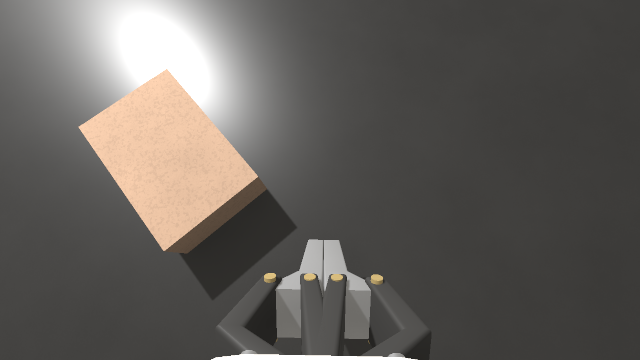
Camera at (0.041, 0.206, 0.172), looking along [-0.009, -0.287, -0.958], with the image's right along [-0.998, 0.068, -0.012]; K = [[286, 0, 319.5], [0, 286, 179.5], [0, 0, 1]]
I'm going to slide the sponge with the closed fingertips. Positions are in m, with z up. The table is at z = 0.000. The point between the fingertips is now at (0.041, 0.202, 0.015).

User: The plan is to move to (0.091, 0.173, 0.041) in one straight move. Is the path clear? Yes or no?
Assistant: Yes
